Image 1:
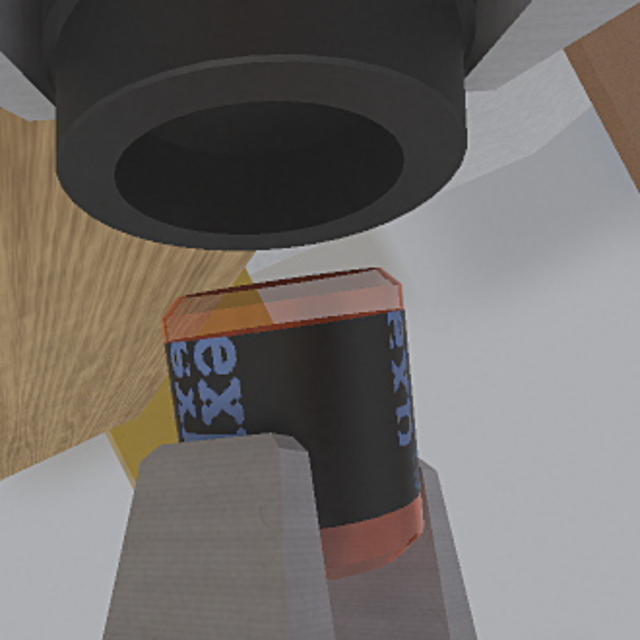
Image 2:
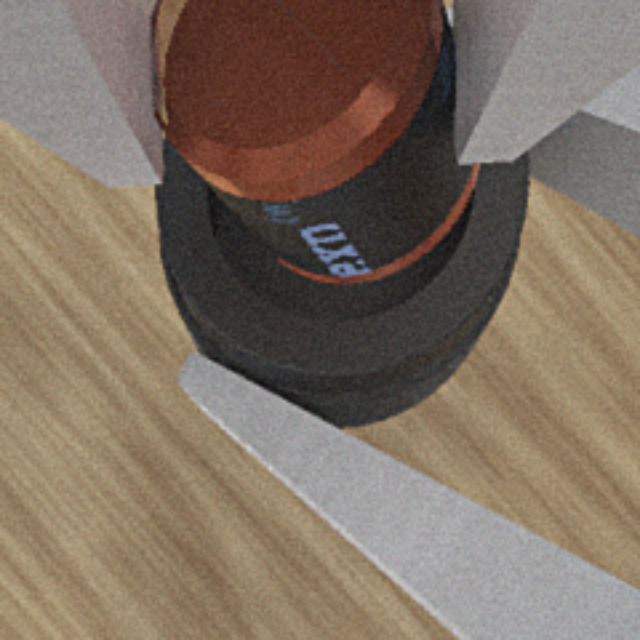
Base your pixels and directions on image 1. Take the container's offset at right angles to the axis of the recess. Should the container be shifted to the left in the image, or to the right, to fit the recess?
It should be shifted to the left.
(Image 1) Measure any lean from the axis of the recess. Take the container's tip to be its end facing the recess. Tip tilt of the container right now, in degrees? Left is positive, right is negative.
+5.5°
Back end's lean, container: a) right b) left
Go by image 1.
a
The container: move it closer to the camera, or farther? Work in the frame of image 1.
Farther
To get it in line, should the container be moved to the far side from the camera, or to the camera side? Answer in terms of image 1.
To the far side from the camera, 4.0 mm.
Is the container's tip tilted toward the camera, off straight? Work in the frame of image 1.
Yes.
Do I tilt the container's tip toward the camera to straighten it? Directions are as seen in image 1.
No.
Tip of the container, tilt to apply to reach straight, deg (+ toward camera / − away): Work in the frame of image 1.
-16.3°
